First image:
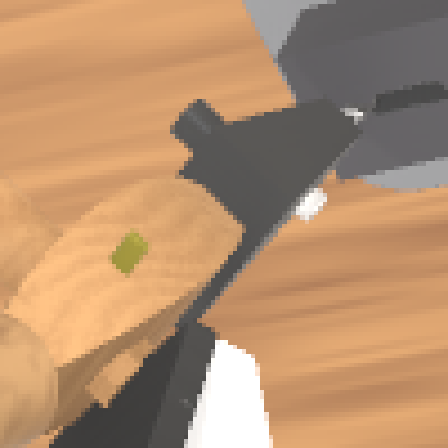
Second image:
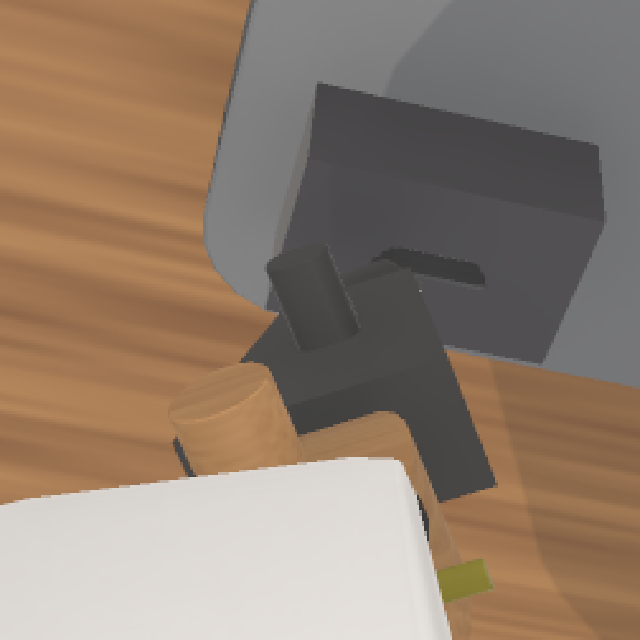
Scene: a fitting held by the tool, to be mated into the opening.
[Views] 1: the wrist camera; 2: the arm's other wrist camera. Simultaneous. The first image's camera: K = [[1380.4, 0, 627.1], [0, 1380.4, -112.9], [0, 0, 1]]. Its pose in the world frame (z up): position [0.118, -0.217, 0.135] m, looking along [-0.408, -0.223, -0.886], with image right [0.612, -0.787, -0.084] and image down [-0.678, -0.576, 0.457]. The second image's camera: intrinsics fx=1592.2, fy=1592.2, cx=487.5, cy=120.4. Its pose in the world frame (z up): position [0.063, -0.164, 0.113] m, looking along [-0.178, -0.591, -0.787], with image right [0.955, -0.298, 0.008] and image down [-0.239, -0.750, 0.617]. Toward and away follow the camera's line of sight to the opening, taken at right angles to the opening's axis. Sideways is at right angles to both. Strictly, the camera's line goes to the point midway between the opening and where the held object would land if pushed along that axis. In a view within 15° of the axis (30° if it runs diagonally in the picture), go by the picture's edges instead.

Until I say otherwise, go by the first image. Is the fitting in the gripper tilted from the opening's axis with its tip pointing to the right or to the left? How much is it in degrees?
17° right
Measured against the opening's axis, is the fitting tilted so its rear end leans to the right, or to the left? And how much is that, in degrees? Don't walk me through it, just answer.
17° left
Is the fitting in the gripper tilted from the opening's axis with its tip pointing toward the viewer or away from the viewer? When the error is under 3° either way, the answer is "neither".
away
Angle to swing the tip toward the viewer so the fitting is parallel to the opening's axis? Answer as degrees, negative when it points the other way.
11
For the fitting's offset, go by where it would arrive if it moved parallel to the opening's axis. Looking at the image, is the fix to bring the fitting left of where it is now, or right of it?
The fix is to bring it right.
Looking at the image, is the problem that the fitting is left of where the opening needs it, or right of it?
It's left of it.
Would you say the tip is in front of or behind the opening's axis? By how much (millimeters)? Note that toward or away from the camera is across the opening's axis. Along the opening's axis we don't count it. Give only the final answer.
3 mm behind
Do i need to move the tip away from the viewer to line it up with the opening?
no
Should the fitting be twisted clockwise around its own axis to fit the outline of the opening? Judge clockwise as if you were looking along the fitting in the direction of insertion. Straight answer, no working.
yes
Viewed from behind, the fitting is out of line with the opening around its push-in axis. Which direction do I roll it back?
Clockwise
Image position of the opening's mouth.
(409, 97)
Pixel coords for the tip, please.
(357, 118)
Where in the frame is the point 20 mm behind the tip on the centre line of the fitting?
(250, 196)
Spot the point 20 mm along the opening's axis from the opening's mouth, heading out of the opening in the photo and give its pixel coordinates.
(357, 234)
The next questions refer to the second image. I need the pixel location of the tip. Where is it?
(367, 269)
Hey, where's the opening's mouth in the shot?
(431, 267)
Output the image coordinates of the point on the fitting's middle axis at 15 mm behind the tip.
(352, 362)
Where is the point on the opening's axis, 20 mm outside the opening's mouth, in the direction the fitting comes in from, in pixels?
(425, 476)
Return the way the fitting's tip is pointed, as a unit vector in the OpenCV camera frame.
[-0.01, -0.31, 0.95]
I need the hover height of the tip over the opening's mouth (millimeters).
2
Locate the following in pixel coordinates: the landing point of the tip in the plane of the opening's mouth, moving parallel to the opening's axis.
(368, 251)
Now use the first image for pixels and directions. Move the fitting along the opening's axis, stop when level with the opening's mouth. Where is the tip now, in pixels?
(363, 106)
